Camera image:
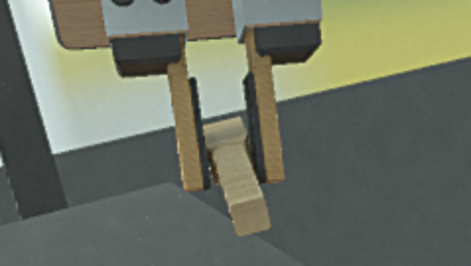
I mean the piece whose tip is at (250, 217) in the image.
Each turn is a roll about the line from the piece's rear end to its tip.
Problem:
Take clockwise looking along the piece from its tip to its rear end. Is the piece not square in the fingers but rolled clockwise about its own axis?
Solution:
No
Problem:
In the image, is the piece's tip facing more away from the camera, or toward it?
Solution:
Toward
